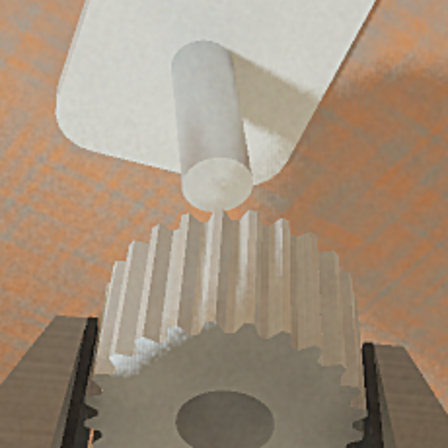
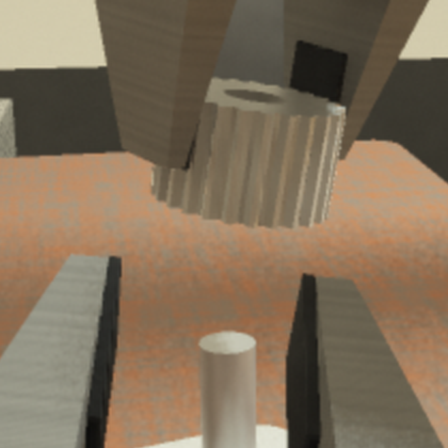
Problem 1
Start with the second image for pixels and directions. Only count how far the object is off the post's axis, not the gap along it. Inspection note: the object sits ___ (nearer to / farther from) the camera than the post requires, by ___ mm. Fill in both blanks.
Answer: Nearer to, 2 mm

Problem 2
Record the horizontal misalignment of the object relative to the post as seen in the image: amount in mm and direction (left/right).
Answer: 3 mm right

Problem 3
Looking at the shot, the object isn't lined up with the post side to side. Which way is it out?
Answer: Right

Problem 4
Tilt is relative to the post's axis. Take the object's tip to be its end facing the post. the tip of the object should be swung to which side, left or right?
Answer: right
